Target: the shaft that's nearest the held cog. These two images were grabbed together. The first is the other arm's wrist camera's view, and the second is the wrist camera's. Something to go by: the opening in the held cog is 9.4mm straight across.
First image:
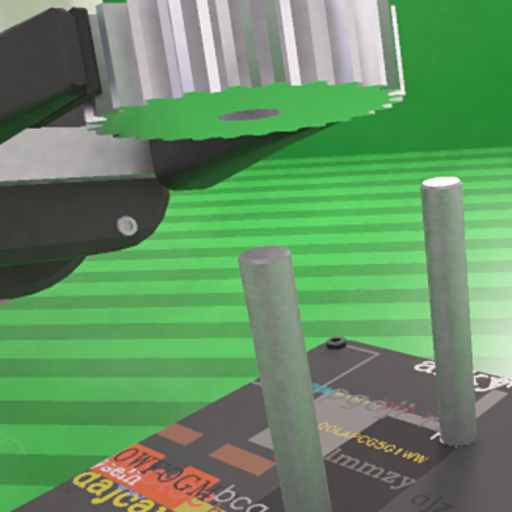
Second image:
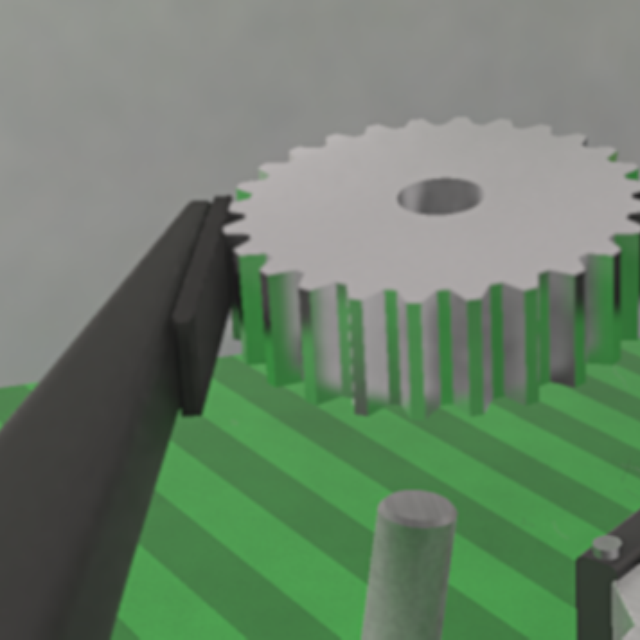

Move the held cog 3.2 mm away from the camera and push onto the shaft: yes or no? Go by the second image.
No. That move goes the wrong way. Tilt the held cog's top 8° right and 14° away from the camera, pivoting on its bottom. Move the held cog 3.2 mm towards the camera. Then push it straight on.
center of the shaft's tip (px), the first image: (263, 252)
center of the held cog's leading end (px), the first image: (250, 115)
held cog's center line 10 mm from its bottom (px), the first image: (239, 42)
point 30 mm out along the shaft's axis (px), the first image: (228, 50)
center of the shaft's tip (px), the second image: (418, 504)
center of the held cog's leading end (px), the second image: (444, 298)
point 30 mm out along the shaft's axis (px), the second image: (454, 225)
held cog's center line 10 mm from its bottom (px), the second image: (441, 213)
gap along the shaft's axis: 21.3 mm
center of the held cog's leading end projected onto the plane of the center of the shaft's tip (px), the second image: (419, 492)
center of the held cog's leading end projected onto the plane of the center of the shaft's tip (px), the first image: (274, 256)
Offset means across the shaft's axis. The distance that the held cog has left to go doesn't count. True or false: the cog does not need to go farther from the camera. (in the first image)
False
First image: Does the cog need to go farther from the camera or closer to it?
Farther from the camera, by 2.8 mm.
